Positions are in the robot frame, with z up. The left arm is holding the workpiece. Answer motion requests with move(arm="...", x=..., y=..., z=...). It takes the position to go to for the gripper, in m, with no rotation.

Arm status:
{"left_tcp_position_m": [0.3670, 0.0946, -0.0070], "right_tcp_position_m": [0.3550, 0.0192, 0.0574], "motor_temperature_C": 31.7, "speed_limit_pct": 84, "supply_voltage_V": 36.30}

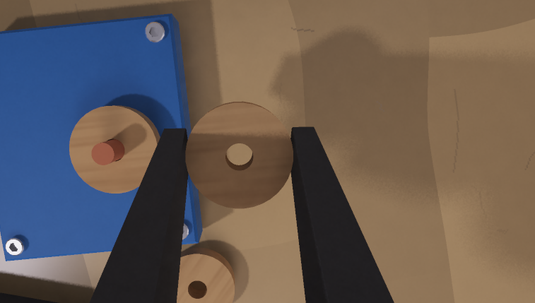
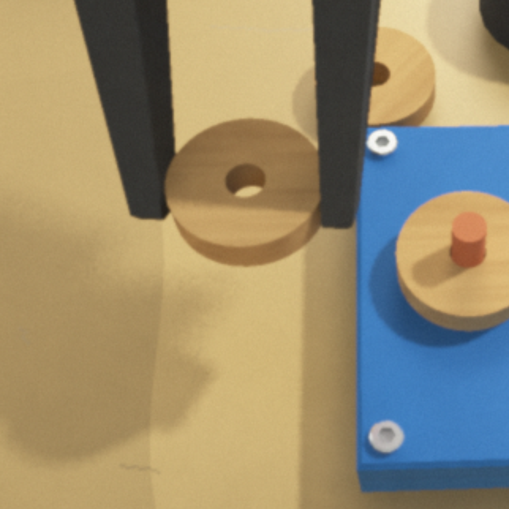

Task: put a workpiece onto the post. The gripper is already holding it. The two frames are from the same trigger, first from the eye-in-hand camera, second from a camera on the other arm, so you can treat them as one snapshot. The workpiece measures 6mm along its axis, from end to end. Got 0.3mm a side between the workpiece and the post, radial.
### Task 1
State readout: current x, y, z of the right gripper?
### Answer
[0.3550, 0.0192, 0.0574]
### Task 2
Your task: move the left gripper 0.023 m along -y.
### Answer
move(arm="left", x=0.3670, y=0.0716, z=-0.0070)
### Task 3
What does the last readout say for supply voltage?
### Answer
36.30 V
